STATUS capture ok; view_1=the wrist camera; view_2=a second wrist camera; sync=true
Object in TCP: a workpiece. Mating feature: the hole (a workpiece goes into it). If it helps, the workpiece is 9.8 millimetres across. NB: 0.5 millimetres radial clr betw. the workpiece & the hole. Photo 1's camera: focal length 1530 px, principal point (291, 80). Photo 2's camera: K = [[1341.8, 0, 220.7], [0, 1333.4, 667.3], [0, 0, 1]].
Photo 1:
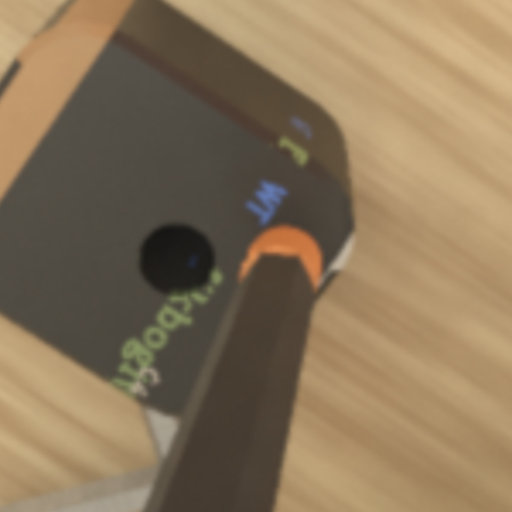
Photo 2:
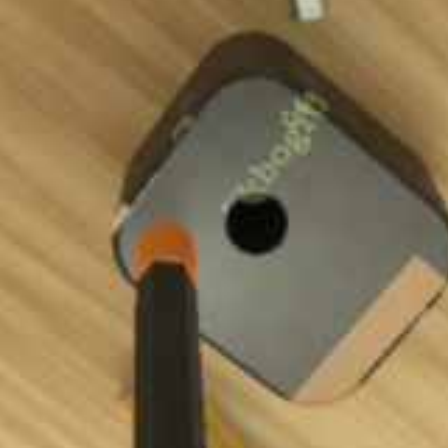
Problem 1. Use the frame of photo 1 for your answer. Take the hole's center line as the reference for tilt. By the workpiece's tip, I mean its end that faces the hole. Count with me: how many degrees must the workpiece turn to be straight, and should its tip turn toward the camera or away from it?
7 degrees, toward the camera.
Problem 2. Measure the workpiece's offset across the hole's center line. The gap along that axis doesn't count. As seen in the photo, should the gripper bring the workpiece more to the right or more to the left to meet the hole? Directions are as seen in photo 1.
It should bring it more to the left.
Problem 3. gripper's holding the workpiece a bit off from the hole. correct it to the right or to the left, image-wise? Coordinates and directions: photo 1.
to the left
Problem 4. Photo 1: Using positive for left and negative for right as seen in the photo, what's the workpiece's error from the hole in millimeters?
-14.7 mm
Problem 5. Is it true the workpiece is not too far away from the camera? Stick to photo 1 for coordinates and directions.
Yes
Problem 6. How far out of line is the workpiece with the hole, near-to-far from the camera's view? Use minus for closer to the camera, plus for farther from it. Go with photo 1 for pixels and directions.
-4.7 mm
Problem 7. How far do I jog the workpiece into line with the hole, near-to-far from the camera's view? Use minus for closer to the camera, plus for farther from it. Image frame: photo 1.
+4.7 mm
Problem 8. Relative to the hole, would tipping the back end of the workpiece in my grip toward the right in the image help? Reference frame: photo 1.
Yes
